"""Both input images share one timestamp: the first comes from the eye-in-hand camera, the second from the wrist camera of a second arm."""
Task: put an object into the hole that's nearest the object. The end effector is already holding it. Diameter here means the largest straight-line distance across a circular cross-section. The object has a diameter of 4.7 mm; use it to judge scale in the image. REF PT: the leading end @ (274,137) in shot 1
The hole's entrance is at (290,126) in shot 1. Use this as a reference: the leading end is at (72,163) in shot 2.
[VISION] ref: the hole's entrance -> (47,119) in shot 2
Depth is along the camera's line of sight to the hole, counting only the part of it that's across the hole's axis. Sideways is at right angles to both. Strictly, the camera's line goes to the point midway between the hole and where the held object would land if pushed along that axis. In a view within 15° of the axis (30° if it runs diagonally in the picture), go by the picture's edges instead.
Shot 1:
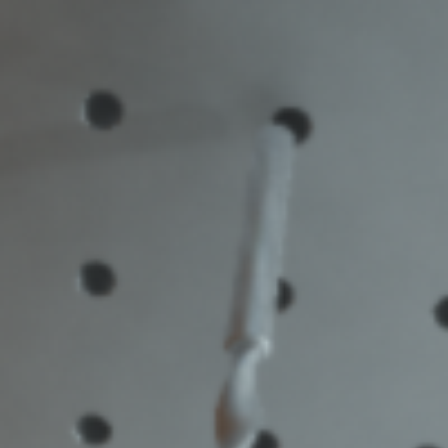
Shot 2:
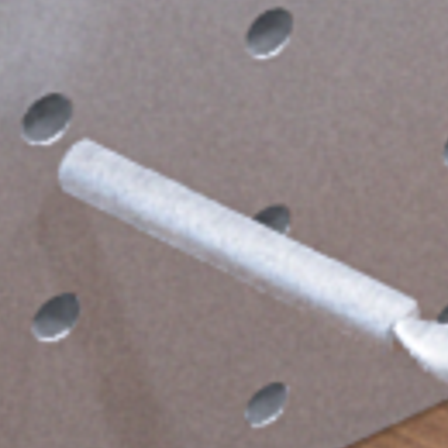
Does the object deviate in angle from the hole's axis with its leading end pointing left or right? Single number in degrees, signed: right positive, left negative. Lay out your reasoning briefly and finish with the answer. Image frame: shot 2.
Leading end at (72,163)
30 mm back along its center line: (378,315)
If it were straight, that would be at (273,385)
The difference has a component of 125.6 px right
At about 13.13 px/mm, that's 125.6 / 13.13 = 9.6 mm
Its rear end leans asin(9.6 / 30) = 19° that way, so its leading end points left
Final answer: -19

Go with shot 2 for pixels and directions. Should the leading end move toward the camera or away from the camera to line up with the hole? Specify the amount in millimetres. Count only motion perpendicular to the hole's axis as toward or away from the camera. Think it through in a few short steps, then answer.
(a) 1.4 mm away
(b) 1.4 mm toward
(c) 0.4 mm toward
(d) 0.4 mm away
Shot 2: leading end at (72,163), hole at (47,119)
Shot 1: leading end at (274,137), hole at (290,126)
Let g be the gap along the axis, d the offset away from shot 2's camera, and s the offset to the right in shot 2
s ≈ -0.9 mm
In shot 2 it looks 4.1 mm out along the axis: 0.73 g + 0.69 d = 4.1
In shot 1 it looks -1.7 mm across the axis (right is positive): -0.86 d + 0.51 s = -1.7
Solving: g = 4.3 mm, d = 1.4 mm
Final answer: b

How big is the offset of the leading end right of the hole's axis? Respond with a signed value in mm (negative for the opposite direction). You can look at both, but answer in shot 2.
-0.9
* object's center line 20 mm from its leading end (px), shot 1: (258,261)
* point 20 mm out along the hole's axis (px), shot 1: (283,189)
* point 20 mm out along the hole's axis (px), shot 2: (172,256)
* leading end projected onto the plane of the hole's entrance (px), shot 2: (47,135)
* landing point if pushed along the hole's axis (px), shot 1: (276,124)

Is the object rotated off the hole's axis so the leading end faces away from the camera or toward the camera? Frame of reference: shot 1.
toward

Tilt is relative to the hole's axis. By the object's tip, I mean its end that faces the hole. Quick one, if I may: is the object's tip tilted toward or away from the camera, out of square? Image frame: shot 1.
Toward
